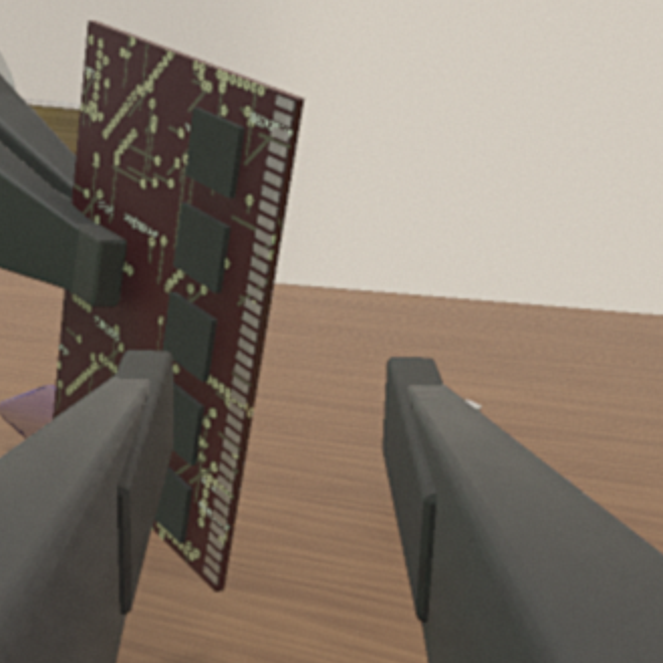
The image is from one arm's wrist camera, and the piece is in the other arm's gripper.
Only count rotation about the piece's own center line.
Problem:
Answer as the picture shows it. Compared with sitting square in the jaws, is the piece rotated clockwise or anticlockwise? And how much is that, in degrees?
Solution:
3 deg anticlockwise
